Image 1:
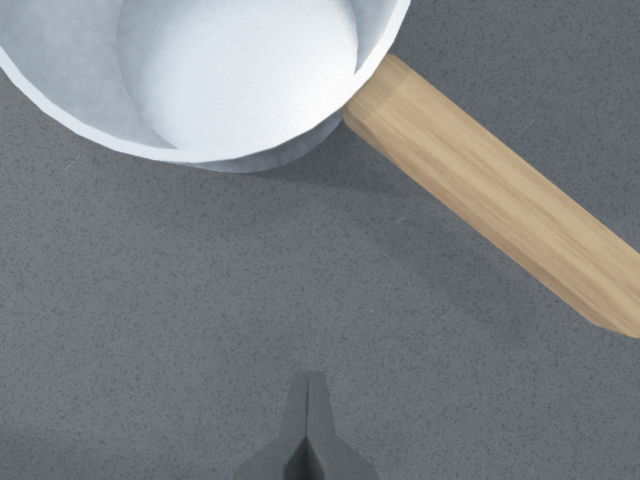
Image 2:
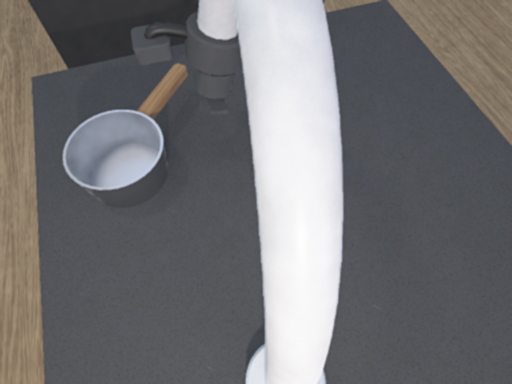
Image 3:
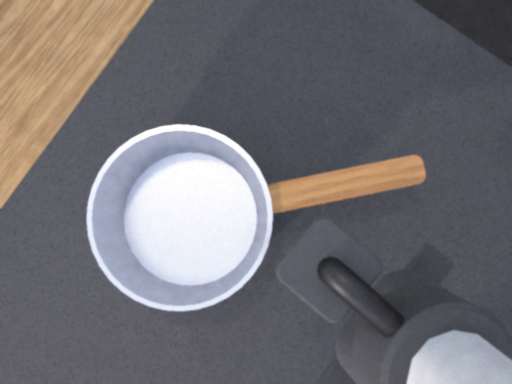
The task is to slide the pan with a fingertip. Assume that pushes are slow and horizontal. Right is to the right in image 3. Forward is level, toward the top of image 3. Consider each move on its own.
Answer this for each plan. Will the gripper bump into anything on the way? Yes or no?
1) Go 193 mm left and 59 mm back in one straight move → No
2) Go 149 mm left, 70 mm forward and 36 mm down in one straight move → Yes
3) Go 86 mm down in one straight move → Yes
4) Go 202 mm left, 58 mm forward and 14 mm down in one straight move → Yes
